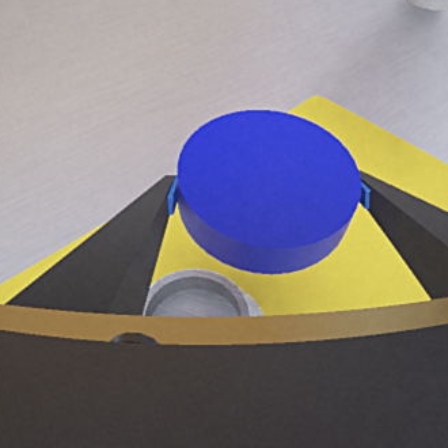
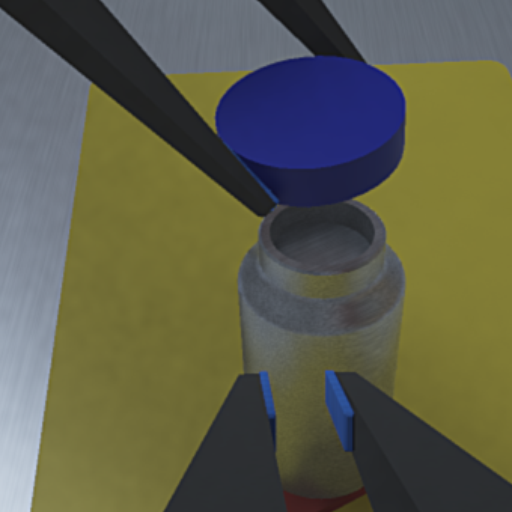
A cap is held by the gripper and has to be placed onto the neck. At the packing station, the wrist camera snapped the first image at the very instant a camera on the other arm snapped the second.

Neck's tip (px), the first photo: (192, 317)
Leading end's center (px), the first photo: (264, 199)
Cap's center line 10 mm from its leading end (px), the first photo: (270, 172)
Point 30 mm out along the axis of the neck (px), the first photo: (183, 271)
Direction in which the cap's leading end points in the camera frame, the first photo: [-0.06, 0.75, 0.66]
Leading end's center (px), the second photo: (311, 146)
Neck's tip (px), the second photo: (321, 230)
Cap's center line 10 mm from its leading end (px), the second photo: (309, 112)
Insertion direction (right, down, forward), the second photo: [0.07, 0.74, 0.67]
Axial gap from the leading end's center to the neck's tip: 45.8 mm
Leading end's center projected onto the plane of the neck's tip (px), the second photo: (309, 285)
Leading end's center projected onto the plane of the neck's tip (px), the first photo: (257, 285)
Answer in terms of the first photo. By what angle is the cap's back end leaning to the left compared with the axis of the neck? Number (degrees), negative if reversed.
-5
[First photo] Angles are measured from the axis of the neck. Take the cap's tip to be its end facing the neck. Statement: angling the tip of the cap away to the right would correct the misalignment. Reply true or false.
true
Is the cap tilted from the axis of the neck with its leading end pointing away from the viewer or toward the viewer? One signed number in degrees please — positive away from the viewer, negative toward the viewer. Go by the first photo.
0
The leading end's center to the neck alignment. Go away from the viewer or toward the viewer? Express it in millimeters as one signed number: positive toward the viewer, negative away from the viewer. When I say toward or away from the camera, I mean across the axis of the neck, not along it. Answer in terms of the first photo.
11.1
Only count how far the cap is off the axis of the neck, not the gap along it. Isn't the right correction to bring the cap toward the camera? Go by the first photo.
Yes
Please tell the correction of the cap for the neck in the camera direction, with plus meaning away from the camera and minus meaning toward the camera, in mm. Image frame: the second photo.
+23.9 mm
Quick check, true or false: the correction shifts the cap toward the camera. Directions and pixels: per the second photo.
False
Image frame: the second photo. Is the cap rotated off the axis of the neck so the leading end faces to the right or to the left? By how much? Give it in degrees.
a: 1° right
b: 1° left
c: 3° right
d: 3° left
c
